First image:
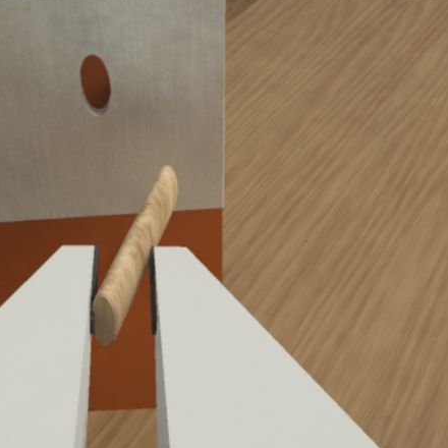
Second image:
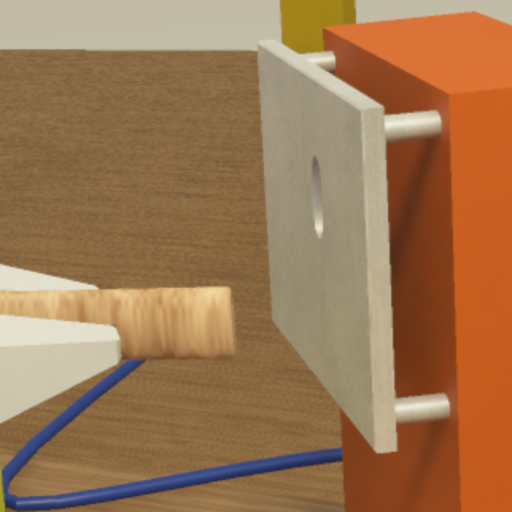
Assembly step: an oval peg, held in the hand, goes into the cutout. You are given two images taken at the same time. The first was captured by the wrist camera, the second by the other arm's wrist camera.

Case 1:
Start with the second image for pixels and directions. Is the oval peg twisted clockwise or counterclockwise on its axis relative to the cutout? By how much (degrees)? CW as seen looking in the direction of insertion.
clockwise, 5°
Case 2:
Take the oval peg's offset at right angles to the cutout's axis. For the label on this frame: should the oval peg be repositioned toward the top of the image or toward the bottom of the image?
Top
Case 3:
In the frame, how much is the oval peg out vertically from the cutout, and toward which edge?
22.7 mm, toward the bottom edge
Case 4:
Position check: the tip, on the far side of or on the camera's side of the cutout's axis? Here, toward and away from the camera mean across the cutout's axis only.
camera's side
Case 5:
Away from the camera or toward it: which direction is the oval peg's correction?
Away from the camera.
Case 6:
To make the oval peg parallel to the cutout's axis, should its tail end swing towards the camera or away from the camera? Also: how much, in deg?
towards, 17°
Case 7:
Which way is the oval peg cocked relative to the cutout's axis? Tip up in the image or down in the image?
down
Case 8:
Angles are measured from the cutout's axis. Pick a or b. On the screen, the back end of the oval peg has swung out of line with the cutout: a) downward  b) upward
b
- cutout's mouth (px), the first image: (95, 86)
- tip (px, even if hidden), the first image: (166, 189)
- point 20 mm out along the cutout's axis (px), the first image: (91, 124)
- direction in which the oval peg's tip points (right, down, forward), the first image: [0.33, -0.61, 0.72]
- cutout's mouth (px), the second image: (317, 197)
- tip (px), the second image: (233, 323)
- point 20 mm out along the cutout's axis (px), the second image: (219, 208)
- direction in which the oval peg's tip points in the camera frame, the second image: [0.97, -0.04, -0.26]
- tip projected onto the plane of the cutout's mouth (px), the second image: (345, 310)
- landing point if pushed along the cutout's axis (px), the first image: (163, 144)
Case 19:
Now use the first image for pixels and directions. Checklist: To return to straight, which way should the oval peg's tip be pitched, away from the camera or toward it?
The tip should be pitched 2° away from the camera.
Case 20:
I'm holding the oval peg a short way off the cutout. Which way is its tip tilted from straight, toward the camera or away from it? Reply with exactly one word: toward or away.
toward
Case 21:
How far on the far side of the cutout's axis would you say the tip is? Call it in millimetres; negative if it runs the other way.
17.2
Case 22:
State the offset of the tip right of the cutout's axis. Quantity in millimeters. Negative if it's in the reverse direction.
18.0
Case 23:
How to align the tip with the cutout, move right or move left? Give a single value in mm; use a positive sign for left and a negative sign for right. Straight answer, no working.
18.0
